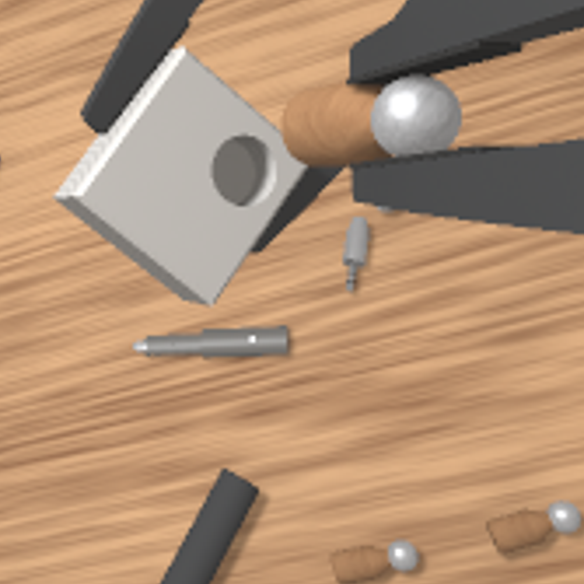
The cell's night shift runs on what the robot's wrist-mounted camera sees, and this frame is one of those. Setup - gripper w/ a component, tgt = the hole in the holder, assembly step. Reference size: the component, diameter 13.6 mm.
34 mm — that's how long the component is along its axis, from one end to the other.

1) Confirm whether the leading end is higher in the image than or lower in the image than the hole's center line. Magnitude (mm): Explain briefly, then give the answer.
Leading end at (315, 127), hole at (244, 170)
Gap along the axis ≈ 22.2 mm
Pushed straight in, it lands at (255, 138)
Its miss has a component of 31.0 px toward the top of the picture
Scale that way ≈ 5.12 px/mm
Offset = 31.0 / 5.12 = 6.1 mm
=> 6.1 mm higher

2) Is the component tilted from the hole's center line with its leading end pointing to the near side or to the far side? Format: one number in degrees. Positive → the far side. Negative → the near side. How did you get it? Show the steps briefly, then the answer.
If it were straight, the component would be seen about 31° from end-on
It's seen about 30° from end-on
Its rear end leans 31 - 30 = 1° to the near side, so its leading end points to the far side
=> 1

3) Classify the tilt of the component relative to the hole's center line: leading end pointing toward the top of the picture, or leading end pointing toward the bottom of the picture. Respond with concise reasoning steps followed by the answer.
Leading end at (315, 127)
30 mm back along its center line: (423, 117)
If it were straight, that would be at (427, 106)
The difference has a component of 10.1 px toward the bottom of the picture
At about 7.11 px/mm, that's 10.1 / 7.11 = 1.4 mm
Its rear end leans asin(1.4 / 30) = 3° that way, so its leading end points toward the top of the picture
=> up

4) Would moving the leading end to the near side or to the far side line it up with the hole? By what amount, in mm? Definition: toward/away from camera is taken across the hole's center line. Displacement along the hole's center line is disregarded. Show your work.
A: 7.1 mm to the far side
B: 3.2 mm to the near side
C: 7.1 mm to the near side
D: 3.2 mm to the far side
Leading end at (315, 127), hole at (244, 170)
Gap along the axis ≈ 22.2 mm
Pushed straight in, it lands at (255, 138)
Its miss has a component of 14.8 px to the far side
Scale that way ≈ 4.64 px/mm
Offset = 14.8 / 4.64 = 3.2 mm
=> B

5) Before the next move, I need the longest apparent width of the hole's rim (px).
71

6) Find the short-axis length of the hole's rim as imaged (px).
65

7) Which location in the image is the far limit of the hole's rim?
(276, 166)

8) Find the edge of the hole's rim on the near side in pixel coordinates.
(212, 175)

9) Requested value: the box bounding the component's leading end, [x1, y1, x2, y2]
[282, 90, 347, 163]

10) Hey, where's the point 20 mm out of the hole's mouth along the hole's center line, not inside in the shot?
(296, 165)

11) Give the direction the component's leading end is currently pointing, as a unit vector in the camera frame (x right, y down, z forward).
[-0.26, -0.06, 0.96]
